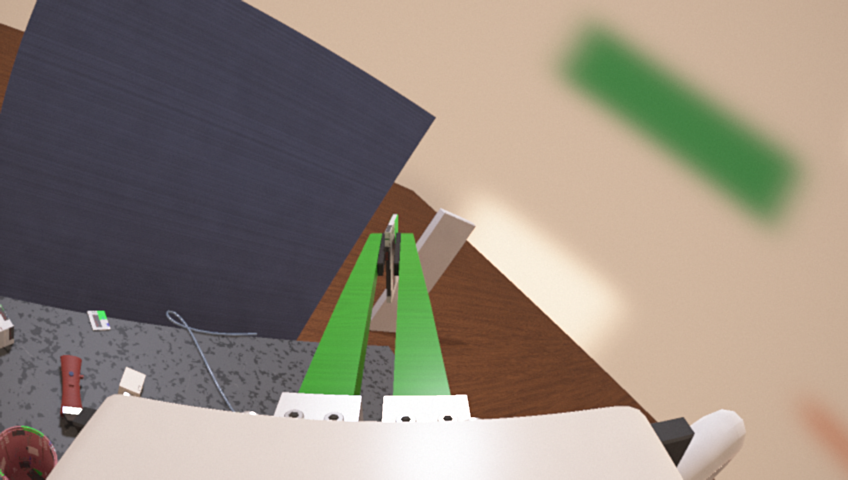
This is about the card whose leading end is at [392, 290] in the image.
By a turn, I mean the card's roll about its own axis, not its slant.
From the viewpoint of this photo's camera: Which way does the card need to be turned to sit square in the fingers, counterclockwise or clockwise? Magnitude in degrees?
6° counterclockwise

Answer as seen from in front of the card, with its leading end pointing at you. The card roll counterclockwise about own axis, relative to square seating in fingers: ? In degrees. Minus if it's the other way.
6
